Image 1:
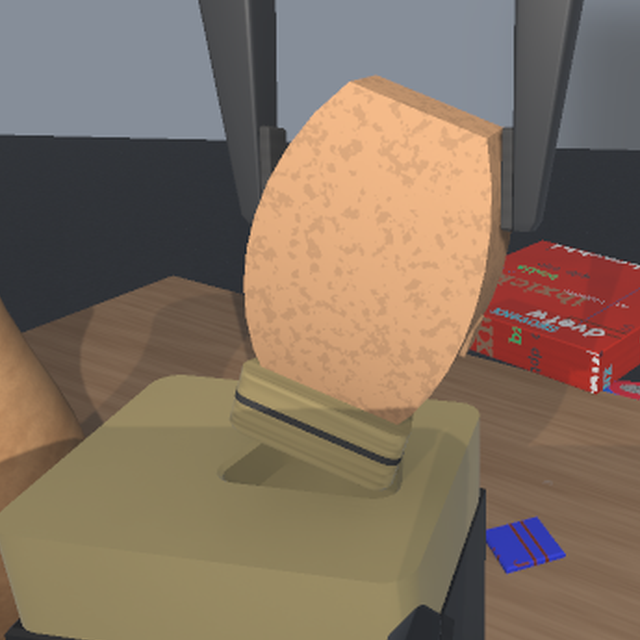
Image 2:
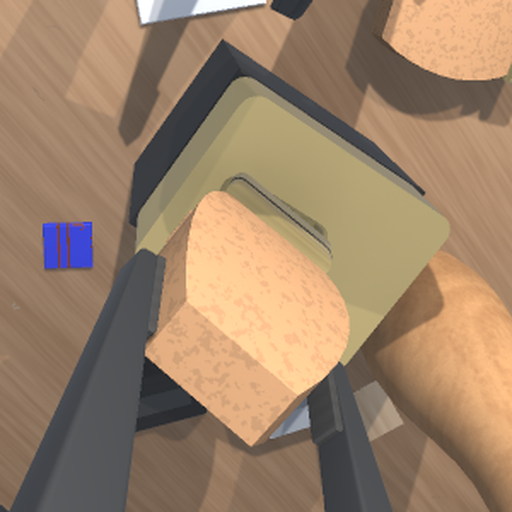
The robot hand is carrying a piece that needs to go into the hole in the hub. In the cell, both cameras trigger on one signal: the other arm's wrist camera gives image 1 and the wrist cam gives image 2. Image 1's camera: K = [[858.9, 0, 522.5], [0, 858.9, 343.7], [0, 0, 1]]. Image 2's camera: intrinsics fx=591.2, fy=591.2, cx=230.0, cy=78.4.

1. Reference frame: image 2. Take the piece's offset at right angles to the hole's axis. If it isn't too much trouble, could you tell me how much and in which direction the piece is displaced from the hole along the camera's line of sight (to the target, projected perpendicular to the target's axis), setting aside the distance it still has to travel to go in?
4.3 mm toward the camera
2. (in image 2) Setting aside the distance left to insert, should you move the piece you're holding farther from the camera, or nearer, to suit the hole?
Farther
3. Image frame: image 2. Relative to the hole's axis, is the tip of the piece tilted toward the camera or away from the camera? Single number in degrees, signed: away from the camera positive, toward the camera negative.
14
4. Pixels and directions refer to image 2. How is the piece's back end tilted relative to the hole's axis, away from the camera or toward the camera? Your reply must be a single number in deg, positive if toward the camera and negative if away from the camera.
14
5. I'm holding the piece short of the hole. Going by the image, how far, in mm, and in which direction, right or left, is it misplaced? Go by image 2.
1.6 mm, right
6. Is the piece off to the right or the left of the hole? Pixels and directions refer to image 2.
It's off to the right.
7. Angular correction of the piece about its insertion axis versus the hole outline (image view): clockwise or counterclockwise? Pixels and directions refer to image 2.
counterclockwise
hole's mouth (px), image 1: (324, 454)
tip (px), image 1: (326, 435)
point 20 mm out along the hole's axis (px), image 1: (316, 365)
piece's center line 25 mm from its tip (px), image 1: (360, 325)
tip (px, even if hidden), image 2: (263, 234)
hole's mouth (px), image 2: (258, 236)
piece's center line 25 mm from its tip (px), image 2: (252, 270)
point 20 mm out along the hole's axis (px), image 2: (271, 275)
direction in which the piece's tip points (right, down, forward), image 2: [0.17, -0.09, 0.98]
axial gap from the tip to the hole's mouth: 6.9 mm
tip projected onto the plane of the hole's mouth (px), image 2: (259, 222)
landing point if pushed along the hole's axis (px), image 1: (329, 465)
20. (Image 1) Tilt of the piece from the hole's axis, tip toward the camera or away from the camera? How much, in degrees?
5° away
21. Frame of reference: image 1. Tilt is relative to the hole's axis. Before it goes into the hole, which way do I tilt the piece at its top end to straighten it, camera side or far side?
Far side
